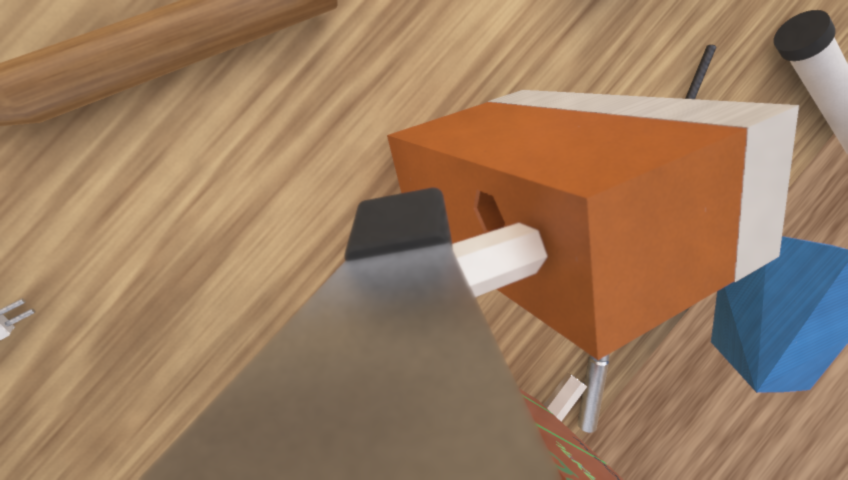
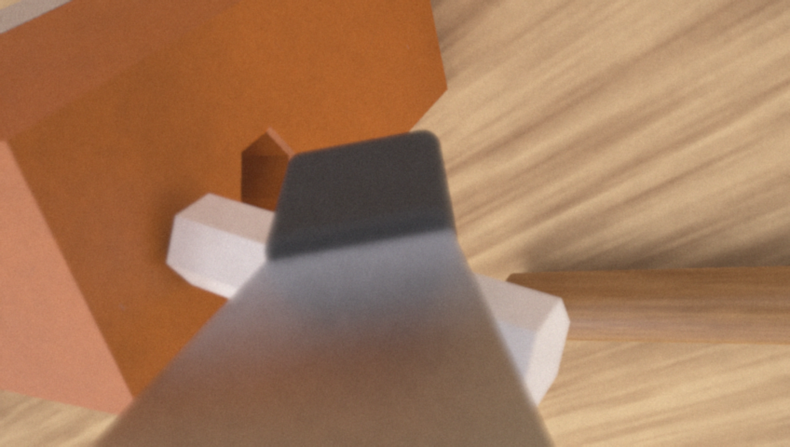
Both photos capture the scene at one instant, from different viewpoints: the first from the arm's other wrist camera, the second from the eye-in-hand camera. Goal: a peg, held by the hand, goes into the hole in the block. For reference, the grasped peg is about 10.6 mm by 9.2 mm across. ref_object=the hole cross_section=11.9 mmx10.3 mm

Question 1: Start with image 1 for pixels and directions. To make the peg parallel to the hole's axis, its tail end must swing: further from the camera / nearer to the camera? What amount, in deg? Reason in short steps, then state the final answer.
Tip at (527, 247)
10 mm back along its center line: (488, 261)
If it were straight, that would be at (486, 266)
The difference has a component of 3.8 px nearer to the camera
At about 2.18 px/mm, that's 3.8 / 2.18 = 1.7 mm
Its tail end leans asin(1.7 / 10) = 10° that way, so its tip points further from the camera
So: Further, 10°

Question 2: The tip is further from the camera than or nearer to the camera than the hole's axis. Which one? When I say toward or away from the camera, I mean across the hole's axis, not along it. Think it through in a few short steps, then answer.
Image 1: tip at (527, 247), hole at (488, 215)
Image 2: tip at (200, 239), hole at (269, 177)
Let g be the gap along the axis, d the offset away from image 1's camera, and s the offset downward in image 1
s ≈ 9.8 mm
In image 1 it looks -4.6 mm out along the axis: 0.89 g + 0.45 d - 0.02 s = -4.6
In image 2 it looks 7.2 mm across the axis (down is positive): -0.87 d - 0.5 s = 7.2
Solving: g = 2.1 mm, d = -13.9 mm
So: Nearer

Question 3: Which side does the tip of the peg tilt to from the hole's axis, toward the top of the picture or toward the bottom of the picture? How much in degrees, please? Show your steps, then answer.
Tip at (527, 247)
10 mm back along its center line: (488, 261)
If it were straight, that would be at (486, 266)
The difference has a component of 4.0 px toward the top of the picture
At about 5.2 px/mm, that's 4.0 / 5.2 = 0.8 mm
Its tail end leans asin(0.8 / 10) = 5° that way, so its tip points toward the bottom of the picture
So: Down, 5°

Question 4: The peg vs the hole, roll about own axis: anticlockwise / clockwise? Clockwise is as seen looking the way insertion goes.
Clockwise

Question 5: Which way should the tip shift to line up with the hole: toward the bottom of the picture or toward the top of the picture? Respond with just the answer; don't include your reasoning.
Up

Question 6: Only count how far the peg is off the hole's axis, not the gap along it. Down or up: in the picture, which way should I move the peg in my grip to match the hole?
up
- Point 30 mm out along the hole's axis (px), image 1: (370, 264)
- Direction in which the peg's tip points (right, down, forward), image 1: [0.85, -0.26, 0.46]
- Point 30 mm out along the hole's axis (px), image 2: (482, 182)
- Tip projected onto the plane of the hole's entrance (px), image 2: (186, 238)
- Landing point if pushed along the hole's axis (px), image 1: (536, 244)
